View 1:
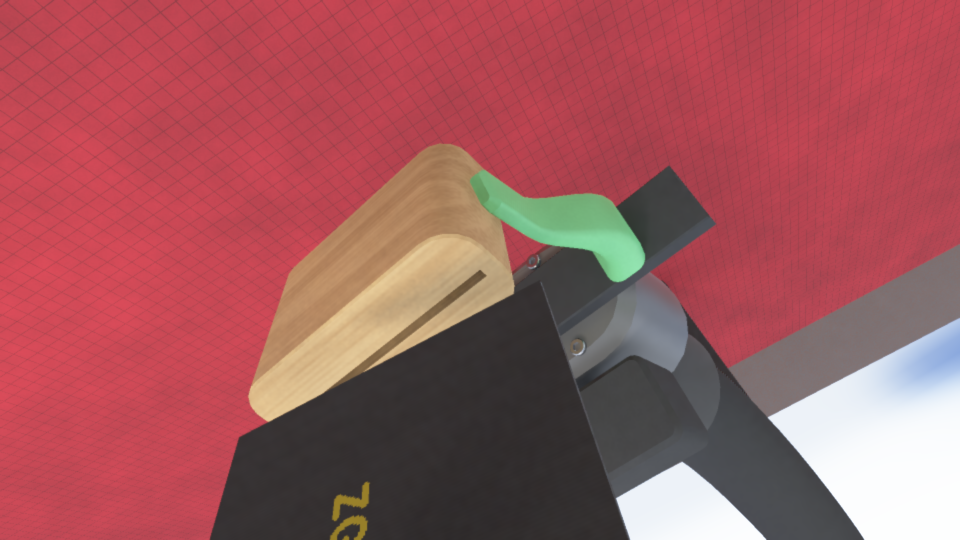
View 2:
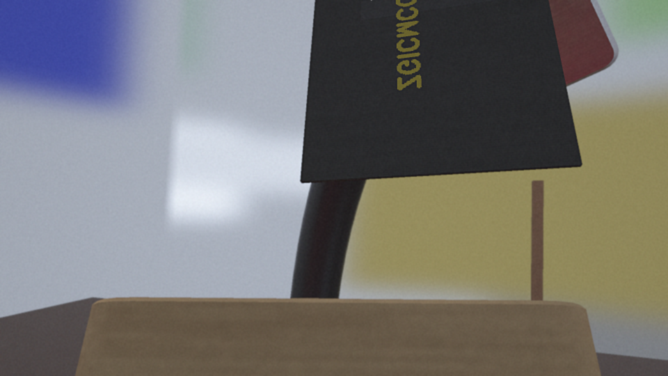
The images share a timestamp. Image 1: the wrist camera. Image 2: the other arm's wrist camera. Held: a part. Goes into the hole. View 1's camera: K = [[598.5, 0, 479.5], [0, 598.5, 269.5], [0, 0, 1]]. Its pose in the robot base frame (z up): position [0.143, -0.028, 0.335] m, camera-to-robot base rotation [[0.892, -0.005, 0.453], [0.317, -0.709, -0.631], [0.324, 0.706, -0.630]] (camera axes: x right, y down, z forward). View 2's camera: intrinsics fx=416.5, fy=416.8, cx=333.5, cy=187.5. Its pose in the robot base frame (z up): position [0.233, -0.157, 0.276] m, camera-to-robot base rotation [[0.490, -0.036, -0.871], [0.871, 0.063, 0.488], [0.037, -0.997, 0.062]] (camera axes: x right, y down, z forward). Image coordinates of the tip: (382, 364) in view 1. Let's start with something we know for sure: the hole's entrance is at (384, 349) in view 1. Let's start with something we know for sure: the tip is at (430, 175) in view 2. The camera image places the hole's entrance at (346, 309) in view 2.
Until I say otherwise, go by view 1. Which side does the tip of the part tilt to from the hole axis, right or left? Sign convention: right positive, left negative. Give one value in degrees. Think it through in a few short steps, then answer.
Tip at (382, 364)
20 mm back along its center line: (378, 474)
If it were straight, that would be at (372, 476)
The difference has a component of 5.6 px right
At about 8.24 px/mm, that's 5.6 / 8.24 = 0.7 mm
Its back end leans asin(0.7 / 20) = 2° that way, so its tip points left
So: -2
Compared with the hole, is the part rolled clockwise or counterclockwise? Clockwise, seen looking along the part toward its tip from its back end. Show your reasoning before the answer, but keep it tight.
Across its tip, its midline runs from (248, 434) to (532, 285)
Matched to the hole, that would run from (273, 451) to (510, 260)
So it's rolled about 12° clockwise
So: Clockwise
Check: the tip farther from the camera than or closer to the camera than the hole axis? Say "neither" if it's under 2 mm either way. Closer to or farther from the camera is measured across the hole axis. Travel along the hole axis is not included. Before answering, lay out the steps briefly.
View 1: tip at (382, 364), hole at (384, 349)
View 2: tip at (430, 175), hole at (346, 309)
Let g be the gap along the axis, d the offset away from view 1's camera, and s the offset to the right in view 1
s ≈ -0.3 mm
In view 1 it looks 2.2 mm out along the axis: 0.66 g + 0.75 d = 2.2
In view 2 it looks 25.7 mm out along the axis: 0.99 g + 0.08 d + 0.1 s = 25.7
Solving: g = 27.7 mm, d = -21.5 mm
So: Closer
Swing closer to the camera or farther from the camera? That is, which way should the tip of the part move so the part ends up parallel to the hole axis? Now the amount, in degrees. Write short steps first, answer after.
Tip at (382, 364)
20 mm back along its center line: (378, 474)
If it were straight, that would be at (372, 476)
The difference has a component of 1.4 px closer to the camera
At about 5.23 px/mm, that's 1.4 / 5.23 = 0.3 mm
Its back end leans asin(0.3 / 20) = 1° that way, so its tip points farther from the camera
So: Closer, 1 degree
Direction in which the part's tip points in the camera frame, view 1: [-0.11, -0.55, 0.83]
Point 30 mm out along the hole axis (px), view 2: (346, 128)
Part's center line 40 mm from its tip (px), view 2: (422, 20)
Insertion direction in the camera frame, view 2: [-0.01, 0.92, -0.40]
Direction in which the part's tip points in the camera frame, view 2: [-0.04, 0.92, -0.39]
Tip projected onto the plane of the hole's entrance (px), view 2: (443, 321)
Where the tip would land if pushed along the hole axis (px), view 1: (391, 263)
